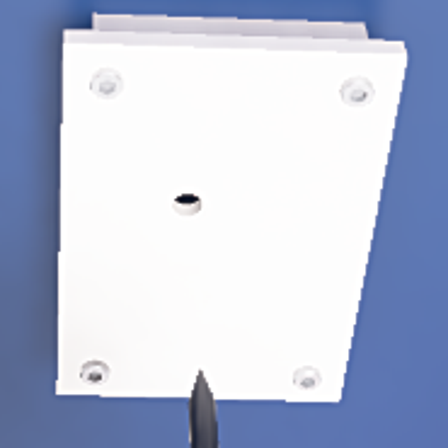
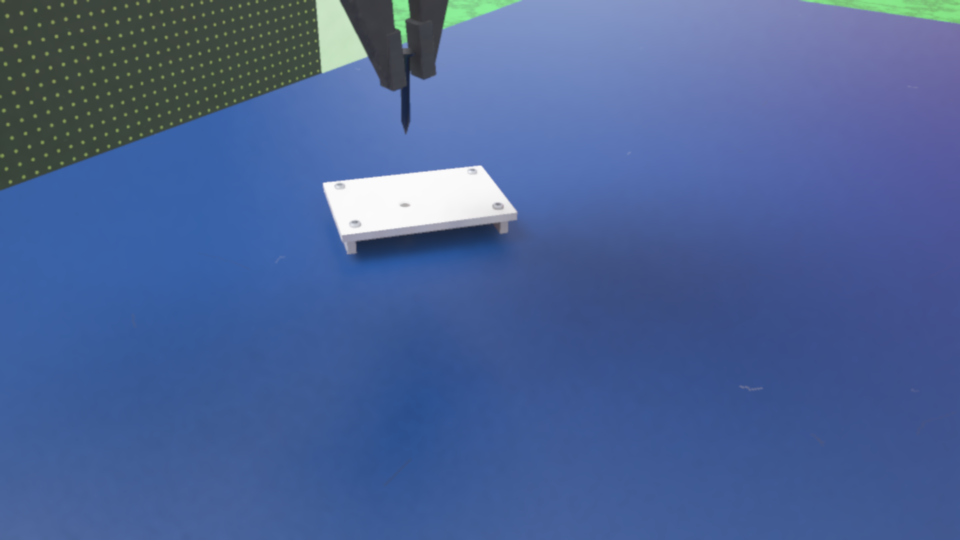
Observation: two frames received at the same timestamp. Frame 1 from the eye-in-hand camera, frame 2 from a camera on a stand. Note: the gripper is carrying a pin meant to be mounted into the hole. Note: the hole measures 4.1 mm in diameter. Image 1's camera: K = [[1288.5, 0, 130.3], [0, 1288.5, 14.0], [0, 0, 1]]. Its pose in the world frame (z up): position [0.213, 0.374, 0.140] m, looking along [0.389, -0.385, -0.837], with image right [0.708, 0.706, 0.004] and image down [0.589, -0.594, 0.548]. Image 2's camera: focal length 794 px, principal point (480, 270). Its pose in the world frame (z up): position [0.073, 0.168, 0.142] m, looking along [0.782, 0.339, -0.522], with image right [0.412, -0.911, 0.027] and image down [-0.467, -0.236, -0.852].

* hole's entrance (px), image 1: (187, 208)
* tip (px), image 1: (200, 369)
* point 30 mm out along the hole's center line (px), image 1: (198, 384)
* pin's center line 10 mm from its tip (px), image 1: (203, 441)
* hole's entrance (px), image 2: (405, 204)
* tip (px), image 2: (405, 134)
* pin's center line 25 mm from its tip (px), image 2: (405, 63)
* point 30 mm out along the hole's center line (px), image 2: (403, 126)
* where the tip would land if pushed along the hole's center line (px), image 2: (407, 203)
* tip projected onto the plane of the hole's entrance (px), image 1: (190, 213)
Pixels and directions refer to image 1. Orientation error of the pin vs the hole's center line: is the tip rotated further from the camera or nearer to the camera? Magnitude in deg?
nearer, 1°
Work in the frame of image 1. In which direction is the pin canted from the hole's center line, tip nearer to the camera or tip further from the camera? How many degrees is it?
nearer, 1°
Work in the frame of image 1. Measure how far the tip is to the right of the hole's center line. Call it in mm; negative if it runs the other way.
0.3
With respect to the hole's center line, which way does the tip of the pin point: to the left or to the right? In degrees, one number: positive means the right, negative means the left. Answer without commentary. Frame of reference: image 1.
1
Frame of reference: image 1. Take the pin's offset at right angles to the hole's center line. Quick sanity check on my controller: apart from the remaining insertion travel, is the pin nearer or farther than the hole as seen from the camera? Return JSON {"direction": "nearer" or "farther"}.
{"direction": "farther"}
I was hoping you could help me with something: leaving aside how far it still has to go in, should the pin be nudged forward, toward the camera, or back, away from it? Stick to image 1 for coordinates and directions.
forward
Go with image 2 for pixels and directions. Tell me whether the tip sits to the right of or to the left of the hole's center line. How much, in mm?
right, 0.9 mm
